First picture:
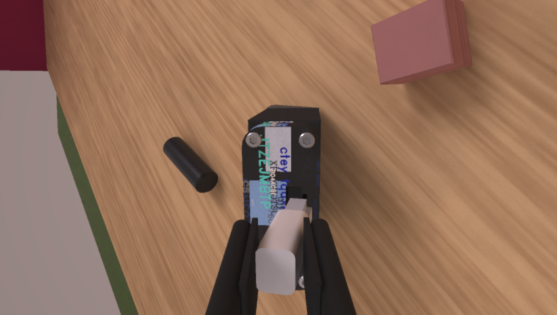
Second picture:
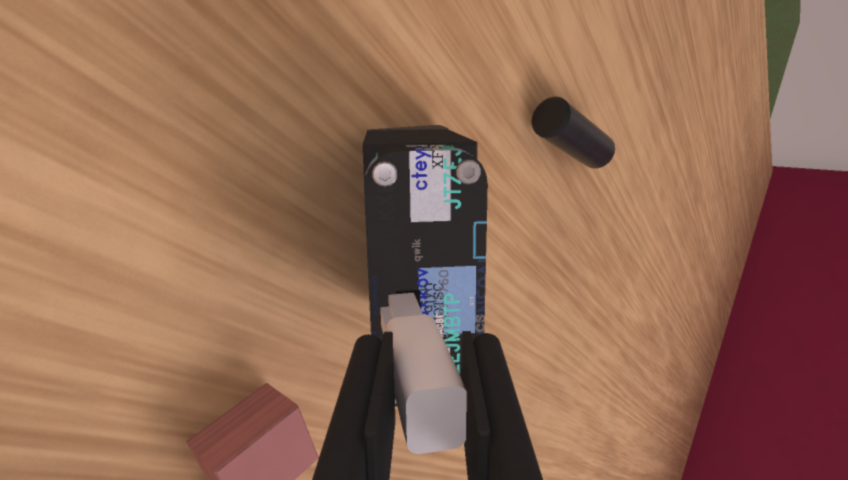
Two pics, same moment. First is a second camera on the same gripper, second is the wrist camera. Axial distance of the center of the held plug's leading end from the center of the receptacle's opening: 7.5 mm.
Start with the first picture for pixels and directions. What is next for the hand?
Swing the held plug's rear end 5.9° to the right, pivoting on its tip. Move the held plug 2.6 mm to the left and 2.1 mm nearer to the camera. Then guide it straight in.
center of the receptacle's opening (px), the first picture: [293, 199]
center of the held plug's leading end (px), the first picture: [298, 212]
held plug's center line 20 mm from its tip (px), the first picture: [289, 233]
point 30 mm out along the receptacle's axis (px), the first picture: [288, 231]
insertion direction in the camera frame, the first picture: [0.10, -0.23, 0.97]
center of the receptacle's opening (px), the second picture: [408, 309]
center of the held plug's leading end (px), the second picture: [401, 313]
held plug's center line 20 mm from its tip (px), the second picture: [414, 352]
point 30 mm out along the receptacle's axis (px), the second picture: [416, 366]
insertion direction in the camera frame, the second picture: [-0.10, -0.27, 0.96]
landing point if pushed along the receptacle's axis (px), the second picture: [400, 302]
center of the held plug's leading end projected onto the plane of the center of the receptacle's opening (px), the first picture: [299, 205]
